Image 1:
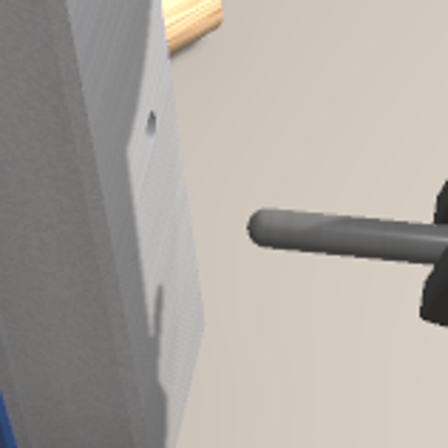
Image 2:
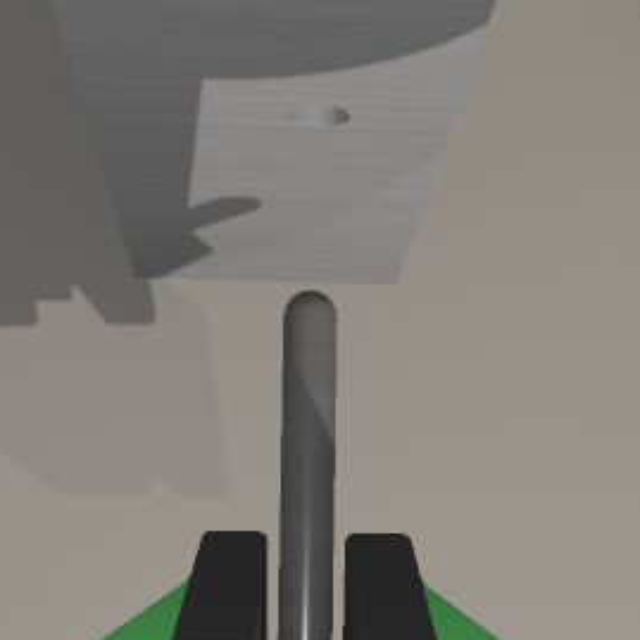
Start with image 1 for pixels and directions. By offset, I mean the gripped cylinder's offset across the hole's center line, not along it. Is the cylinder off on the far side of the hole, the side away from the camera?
Yes
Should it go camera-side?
Yes.
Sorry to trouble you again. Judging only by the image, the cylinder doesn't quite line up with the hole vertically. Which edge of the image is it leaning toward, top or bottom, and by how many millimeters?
Bottom, 12 mm
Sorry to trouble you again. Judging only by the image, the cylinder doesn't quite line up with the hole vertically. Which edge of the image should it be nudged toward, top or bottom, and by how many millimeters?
Top, 12 mm
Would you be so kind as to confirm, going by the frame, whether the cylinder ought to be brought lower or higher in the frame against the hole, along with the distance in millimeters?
Higher, 12 mm
